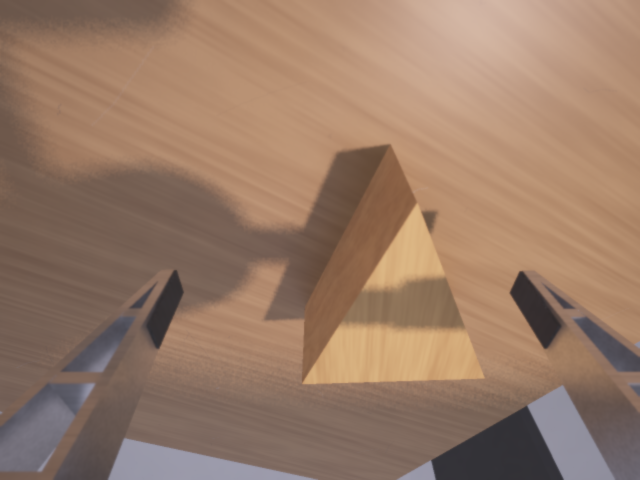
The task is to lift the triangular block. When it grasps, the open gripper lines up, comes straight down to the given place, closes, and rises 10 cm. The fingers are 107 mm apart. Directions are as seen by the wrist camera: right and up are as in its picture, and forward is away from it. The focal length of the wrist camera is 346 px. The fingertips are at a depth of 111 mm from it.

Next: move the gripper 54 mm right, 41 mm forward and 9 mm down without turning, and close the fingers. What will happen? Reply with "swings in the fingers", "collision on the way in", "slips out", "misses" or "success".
collision on the way in

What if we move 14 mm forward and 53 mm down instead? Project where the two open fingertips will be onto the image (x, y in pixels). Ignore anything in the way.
(196, 423) and (491, 422)

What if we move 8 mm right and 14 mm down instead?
(205, 325) and (538, 325)
